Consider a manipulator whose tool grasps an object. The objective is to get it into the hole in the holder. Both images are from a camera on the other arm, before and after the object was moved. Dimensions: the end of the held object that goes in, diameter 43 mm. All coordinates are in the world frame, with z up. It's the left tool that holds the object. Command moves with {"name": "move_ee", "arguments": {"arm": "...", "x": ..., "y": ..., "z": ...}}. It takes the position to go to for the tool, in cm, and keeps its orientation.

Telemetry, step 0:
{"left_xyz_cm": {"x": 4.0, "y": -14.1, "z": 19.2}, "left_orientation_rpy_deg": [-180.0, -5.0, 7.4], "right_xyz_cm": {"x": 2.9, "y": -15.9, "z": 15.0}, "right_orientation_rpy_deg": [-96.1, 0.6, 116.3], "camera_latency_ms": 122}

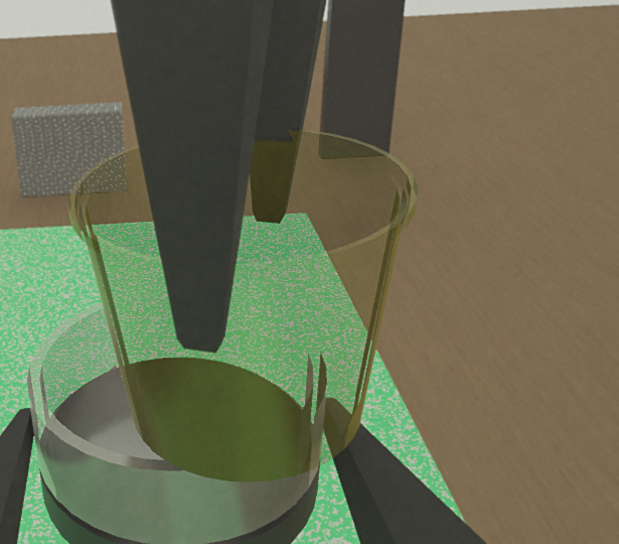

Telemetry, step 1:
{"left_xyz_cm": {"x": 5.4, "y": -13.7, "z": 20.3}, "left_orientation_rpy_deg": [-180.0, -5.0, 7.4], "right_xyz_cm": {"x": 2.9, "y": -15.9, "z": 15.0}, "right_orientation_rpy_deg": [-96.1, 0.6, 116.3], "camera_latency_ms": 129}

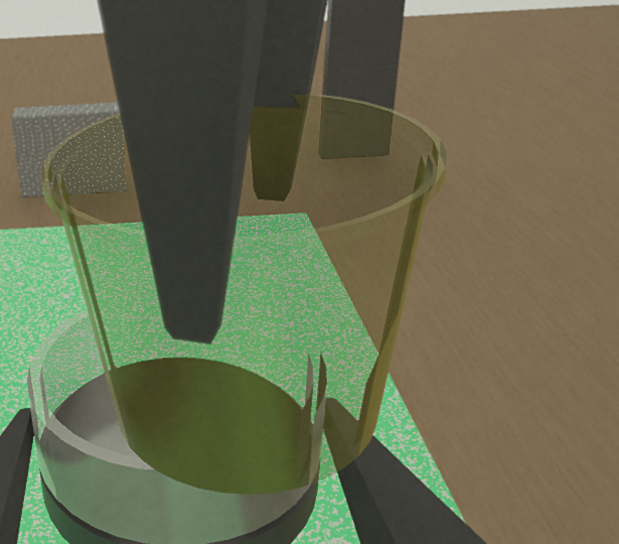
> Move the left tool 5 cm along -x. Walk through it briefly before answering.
Now at {"x": 5.4, "y": -13.7, "z": 20.3}
Move by {"x": -5.0, "y": 0.0, "z": 0.0}
x: 5.4 - 5.0 = 0.4
y: -13.7 + 0.0 = -13.7
z: 20.3 + 0.0 = 20.3
So: {"name": "move_ee", "arguments": {"arm": "left", "x": 0.4, "y": -13.7, "z": 20.3}}

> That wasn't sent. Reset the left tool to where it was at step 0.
{"name": "move_ee", "arguments": {"arm": "left", "x": 4.0, "y": -14.1, "z": 19.2}}
